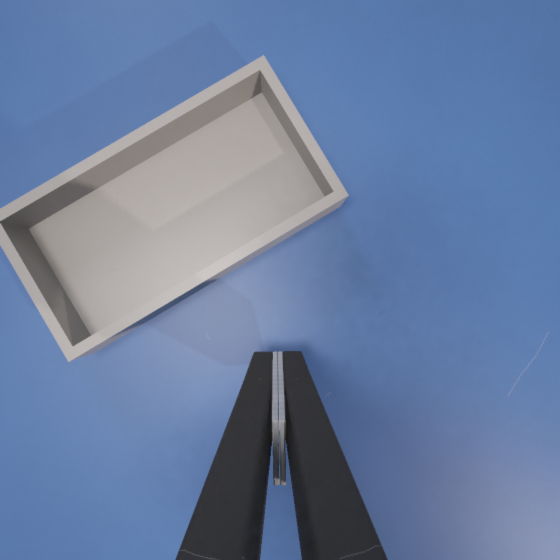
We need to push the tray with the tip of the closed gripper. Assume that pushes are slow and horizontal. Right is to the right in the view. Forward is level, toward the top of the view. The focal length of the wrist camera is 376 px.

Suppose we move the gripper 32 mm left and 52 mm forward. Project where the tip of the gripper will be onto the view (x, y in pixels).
[194, 238]

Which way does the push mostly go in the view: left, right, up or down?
up

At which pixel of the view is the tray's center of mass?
[176, 213]

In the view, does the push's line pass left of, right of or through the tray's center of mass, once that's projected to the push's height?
Through it

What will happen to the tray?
It slides along with almost no turn.

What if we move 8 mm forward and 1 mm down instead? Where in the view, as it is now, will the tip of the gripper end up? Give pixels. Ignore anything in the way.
[278, 354]
